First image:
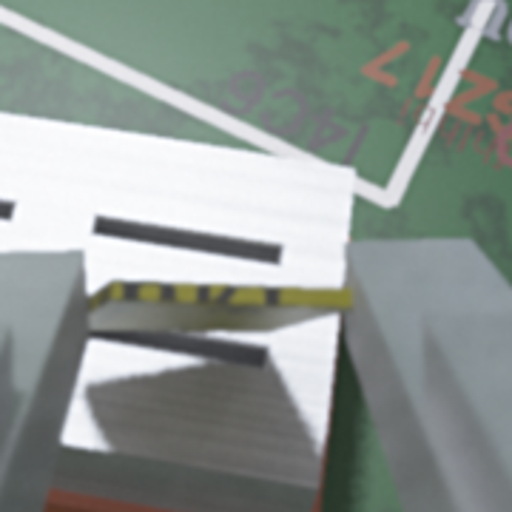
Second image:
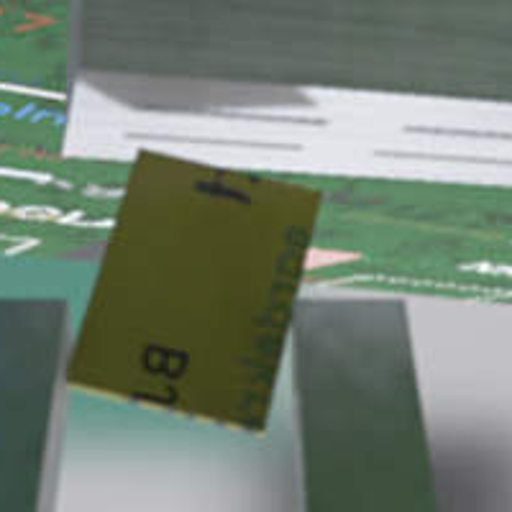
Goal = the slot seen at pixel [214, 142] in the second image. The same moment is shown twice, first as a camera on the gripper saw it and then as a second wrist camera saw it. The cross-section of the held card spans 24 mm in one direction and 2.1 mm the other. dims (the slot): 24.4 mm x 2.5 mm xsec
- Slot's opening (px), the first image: (186, 239)
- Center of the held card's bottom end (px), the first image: (167, 322)
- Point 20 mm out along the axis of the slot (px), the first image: (185, 170)
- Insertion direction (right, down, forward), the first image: [0.00, 0.57, 0.82]
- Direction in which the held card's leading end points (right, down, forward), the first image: [-0.23, 0.34, 0.91]
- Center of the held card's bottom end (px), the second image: (230, 171)
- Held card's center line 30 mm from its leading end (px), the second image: (167, 393)
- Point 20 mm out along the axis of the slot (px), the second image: (210, 285)
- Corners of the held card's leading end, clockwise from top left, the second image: (138, 145), (324, 189), (322, 197), (139, 153)
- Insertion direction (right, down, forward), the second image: [0.02, -0.99, 0.16]
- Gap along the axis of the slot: 7 mm
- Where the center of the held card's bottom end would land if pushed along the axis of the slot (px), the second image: (231, 115)
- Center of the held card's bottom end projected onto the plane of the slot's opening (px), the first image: (168, 343)
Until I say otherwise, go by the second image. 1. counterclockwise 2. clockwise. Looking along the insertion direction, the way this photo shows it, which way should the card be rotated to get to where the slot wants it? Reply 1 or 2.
2
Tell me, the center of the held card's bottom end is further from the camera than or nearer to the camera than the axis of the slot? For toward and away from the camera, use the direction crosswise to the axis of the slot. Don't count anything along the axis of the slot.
Nearer
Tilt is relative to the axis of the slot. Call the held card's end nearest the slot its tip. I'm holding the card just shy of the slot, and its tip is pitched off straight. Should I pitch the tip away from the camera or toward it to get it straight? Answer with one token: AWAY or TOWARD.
TOWARD
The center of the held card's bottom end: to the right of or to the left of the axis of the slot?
Right
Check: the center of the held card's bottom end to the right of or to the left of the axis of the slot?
Right
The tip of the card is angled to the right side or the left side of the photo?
It is angled to the right side.
